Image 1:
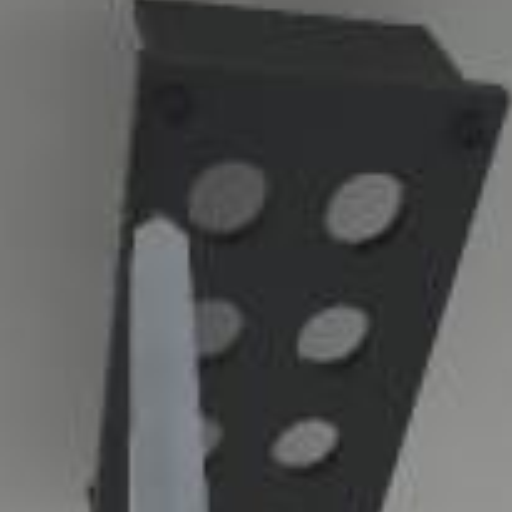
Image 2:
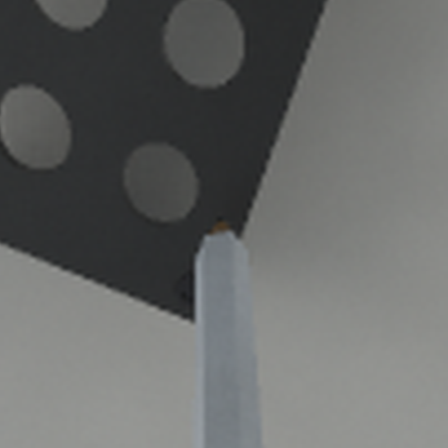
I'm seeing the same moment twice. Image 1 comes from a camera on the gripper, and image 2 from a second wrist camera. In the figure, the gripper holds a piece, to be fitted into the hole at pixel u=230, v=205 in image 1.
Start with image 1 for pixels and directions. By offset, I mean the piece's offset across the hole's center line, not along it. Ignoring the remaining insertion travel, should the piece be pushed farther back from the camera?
Yes.
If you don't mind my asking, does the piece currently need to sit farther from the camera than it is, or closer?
farther
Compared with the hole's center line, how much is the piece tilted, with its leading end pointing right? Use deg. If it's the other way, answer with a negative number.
5
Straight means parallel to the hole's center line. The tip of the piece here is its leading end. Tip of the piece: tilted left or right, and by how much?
Right by 5°
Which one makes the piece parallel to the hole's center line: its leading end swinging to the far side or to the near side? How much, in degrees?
8° to the near side
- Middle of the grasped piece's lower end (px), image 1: (158, 207)
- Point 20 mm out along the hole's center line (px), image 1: (253, 267)
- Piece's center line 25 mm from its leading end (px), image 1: (160, 272)
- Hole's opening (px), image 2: (158, 186)
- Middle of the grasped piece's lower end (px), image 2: (221, 220)
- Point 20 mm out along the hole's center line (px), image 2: (141, 212)
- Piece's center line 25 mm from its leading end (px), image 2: (222, 279)
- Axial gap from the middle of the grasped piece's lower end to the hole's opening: 0.0034 m
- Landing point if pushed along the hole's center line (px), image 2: (222, 216)
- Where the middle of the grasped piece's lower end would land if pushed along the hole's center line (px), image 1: (155, 197)
